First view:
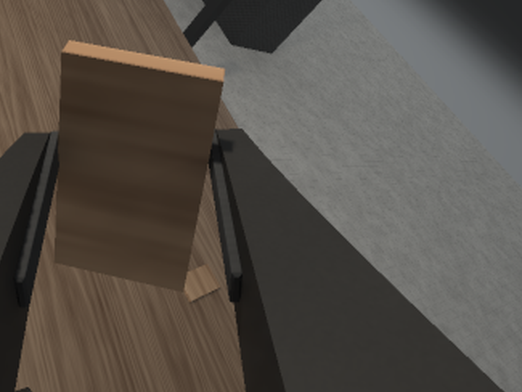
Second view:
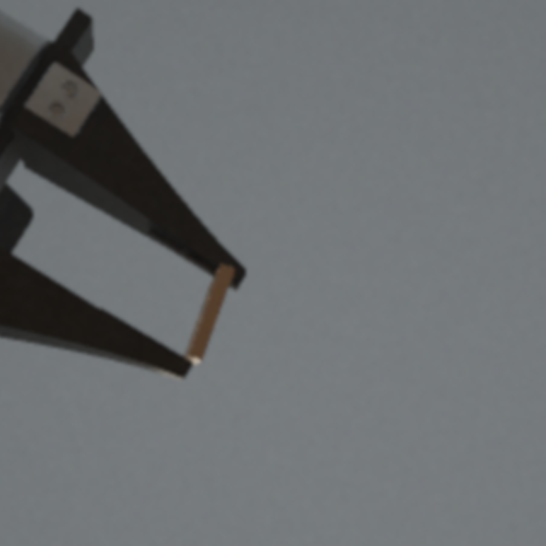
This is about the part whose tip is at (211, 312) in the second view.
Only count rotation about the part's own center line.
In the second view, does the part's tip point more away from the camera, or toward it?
Toward

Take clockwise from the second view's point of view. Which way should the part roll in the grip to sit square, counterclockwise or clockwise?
Clockwise
